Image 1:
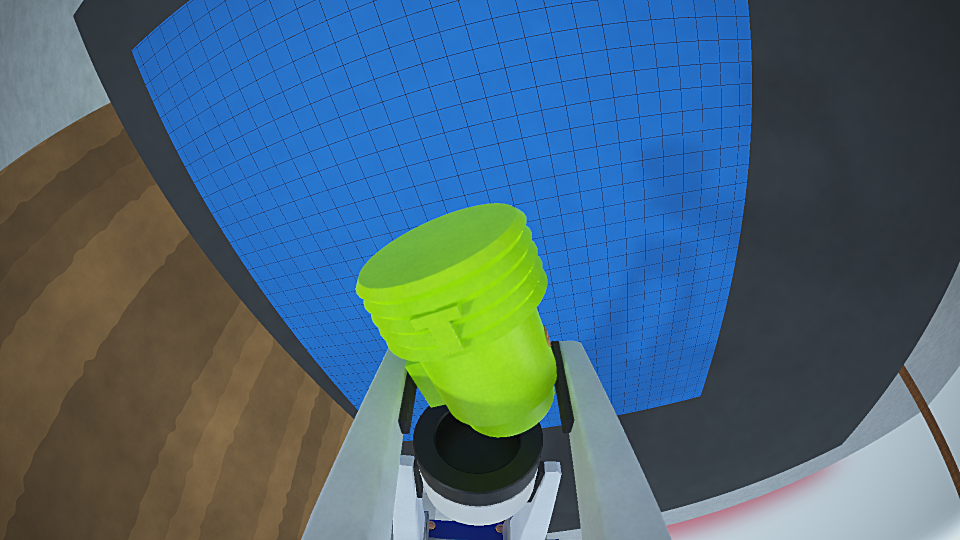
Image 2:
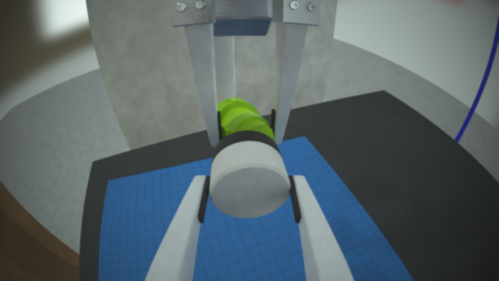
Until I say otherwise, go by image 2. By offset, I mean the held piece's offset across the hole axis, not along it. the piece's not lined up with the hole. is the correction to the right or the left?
to the left
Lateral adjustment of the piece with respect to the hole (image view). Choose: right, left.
Left
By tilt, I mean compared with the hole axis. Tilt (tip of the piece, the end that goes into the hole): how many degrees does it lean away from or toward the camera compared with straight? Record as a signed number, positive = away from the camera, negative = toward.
-5°
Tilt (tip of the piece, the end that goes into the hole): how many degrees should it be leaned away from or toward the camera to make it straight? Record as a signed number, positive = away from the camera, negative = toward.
5°
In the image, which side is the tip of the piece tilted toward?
Right
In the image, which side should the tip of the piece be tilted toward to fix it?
Left
